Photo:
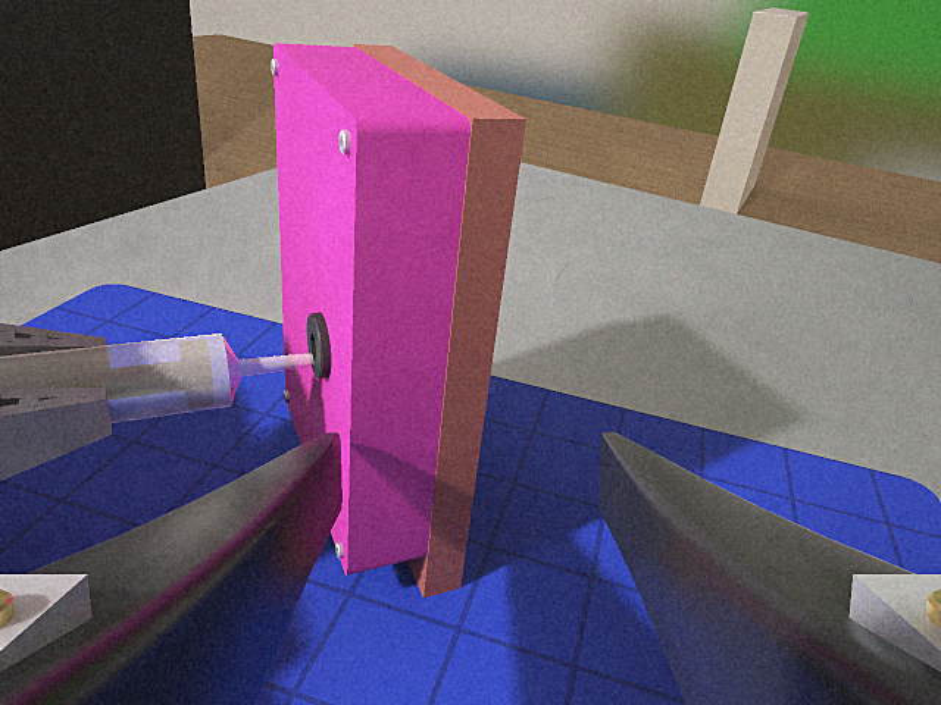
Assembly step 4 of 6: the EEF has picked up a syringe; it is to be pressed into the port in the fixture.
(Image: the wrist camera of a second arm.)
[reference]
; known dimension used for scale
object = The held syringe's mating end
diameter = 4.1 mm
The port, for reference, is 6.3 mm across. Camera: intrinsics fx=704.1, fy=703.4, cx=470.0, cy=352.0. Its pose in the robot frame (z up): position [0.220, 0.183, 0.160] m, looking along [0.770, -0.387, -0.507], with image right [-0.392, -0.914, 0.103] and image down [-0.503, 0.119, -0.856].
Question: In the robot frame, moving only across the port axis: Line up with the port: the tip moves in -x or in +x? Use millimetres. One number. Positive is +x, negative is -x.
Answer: -1
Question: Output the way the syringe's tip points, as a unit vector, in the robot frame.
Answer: [0.00, -1.00, 0.00]
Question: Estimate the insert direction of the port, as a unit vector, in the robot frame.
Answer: [0.00, -1.00, 0.00]
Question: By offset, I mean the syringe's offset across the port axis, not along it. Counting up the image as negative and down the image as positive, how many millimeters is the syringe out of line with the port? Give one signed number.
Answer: +3 mm
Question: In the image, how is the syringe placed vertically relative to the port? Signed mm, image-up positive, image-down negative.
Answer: -3 mm
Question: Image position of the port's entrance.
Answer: (313, 346)
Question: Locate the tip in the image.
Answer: (312, 359)
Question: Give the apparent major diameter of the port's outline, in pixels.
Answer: 26 px
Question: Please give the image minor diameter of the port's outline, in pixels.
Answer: 5 px
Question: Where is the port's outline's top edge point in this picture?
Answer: (311, 333)
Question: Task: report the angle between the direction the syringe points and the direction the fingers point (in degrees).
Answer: 0 degrees
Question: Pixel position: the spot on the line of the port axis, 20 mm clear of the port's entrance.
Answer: (227, 356)
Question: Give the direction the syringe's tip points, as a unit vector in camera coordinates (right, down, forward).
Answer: [0.91, -0.12, 0.39]
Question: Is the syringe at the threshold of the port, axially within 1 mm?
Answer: yes
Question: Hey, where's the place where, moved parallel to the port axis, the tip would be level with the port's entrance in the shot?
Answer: (312, 359)
